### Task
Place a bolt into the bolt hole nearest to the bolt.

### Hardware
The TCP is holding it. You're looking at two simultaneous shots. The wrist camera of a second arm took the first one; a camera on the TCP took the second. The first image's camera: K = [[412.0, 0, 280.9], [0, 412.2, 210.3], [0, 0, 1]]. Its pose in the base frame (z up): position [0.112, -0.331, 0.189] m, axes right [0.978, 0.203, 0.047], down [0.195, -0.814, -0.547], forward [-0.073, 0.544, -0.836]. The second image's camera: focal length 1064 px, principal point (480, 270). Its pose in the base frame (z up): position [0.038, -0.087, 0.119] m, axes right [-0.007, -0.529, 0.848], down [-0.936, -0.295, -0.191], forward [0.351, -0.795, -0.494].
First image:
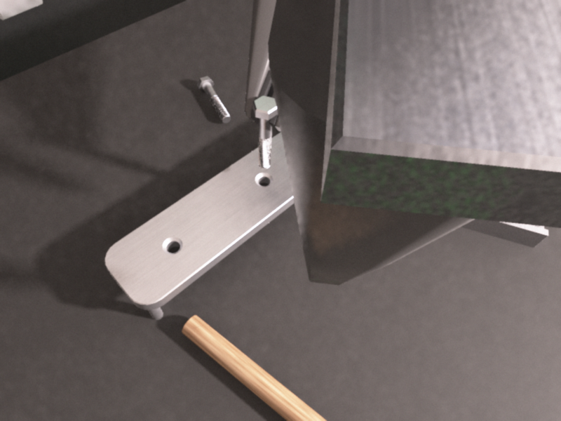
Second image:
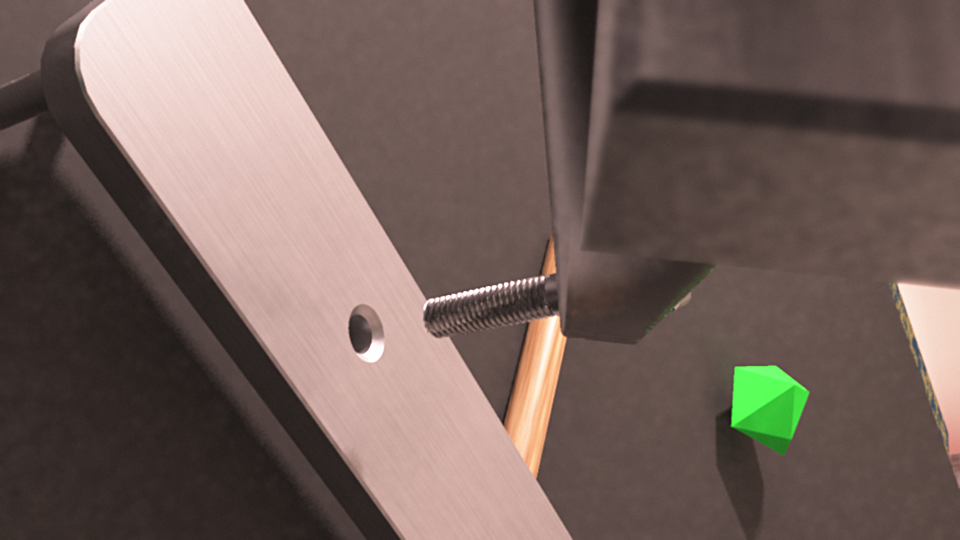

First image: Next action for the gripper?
It's lined up and straight, so push it straight in.
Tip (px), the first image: (264, 164)
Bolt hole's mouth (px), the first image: (264, 179)
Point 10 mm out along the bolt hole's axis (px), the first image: (264, 167)
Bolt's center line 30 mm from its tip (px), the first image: (265, 118)
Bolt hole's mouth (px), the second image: (366, 332)
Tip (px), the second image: (433, 319)
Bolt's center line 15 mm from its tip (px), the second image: (522, 301)
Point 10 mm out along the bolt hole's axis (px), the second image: (421, 321)
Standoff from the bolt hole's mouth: 12.1 mm
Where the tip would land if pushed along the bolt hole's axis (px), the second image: (366, 332)
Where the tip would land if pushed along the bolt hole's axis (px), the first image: (264, 179)
